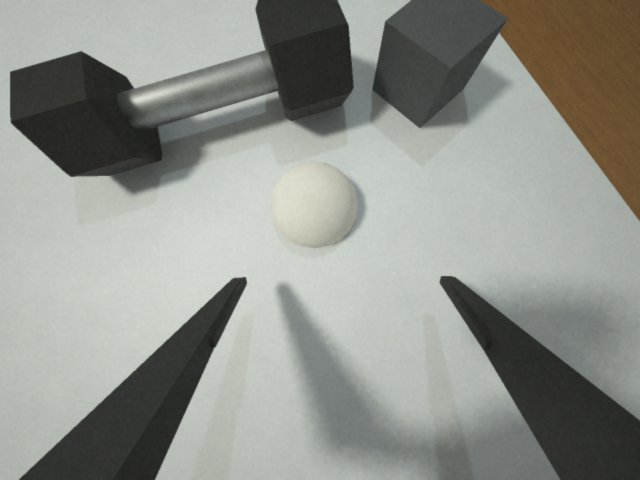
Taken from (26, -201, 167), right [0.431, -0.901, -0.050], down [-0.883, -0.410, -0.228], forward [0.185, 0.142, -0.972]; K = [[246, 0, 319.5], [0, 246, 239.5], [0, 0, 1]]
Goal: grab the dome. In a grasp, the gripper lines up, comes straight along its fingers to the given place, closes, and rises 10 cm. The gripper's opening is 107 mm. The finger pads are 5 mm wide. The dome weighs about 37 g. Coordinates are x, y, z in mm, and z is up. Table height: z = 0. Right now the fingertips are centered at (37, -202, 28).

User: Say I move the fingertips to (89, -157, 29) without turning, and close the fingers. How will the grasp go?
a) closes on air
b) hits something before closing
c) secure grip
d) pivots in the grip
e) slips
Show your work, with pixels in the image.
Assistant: Open fingertips: (225, 174) and (398, 169)
Their height above the table: 29 mm
Way in: clear.
The fingers overlap it by 3 mm from their tips.
They meet a corner or a slope.
That's too steep for friction to hold.
Answer: e

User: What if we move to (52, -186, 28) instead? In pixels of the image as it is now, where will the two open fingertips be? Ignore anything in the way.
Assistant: (237, 245) and (422, 243)

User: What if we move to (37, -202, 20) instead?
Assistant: (251, 280) and (433, 280)
